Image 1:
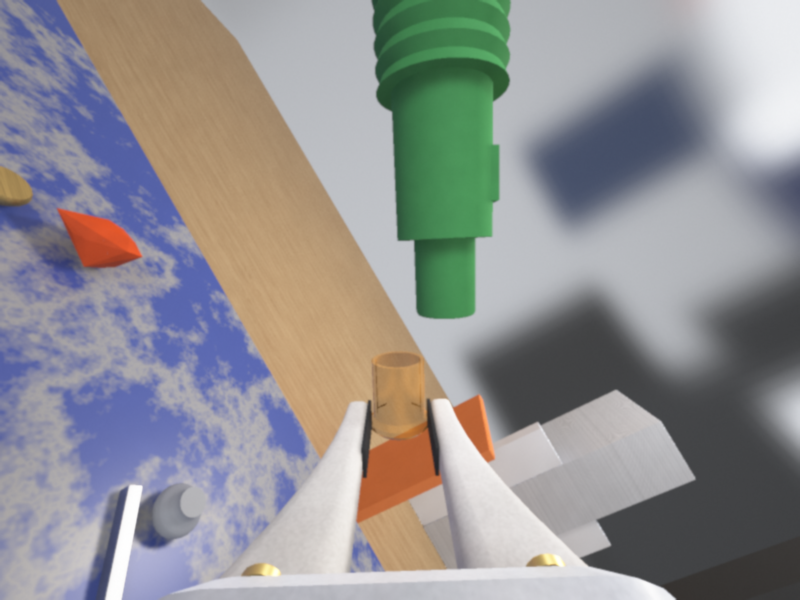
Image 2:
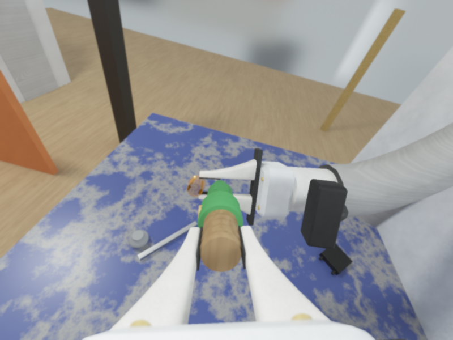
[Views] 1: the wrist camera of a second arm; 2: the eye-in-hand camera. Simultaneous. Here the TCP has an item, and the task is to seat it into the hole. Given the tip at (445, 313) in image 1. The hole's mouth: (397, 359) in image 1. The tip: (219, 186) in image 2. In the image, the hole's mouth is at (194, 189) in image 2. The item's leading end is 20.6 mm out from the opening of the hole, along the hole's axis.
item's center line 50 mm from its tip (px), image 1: (441, 91)
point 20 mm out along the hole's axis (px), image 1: (396, 299)
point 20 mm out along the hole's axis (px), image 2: (192, 196)
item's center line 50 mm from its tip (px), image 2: (220, 209)
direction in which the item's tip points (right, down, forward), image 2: [-0.03, -0.25, 0.97]
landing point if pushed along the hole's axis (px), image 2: (219, 180)
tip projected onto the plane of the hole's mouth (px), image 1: (446, 392)
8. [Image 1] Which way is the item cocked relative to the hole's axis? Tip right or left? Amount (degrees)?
right, 1°
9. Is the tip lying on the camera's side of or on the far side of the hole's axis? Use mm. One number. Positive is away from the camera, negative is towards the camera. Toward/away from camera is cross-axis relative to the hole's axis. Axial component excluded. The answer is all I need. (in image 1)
-26
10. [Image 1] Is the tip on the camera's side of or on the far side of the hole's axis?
camera's side
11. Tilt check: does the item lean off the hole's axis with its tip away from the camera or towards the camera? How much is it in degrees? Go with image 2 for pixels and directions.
towards, 1°
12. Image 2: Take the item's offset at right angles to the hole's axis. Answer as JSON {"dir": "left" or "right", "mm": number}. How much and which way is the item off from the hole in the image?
{"dir": "right", "mm": 25}
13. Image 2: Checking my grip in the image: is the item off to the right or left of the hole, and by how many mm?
Right, 25 mm
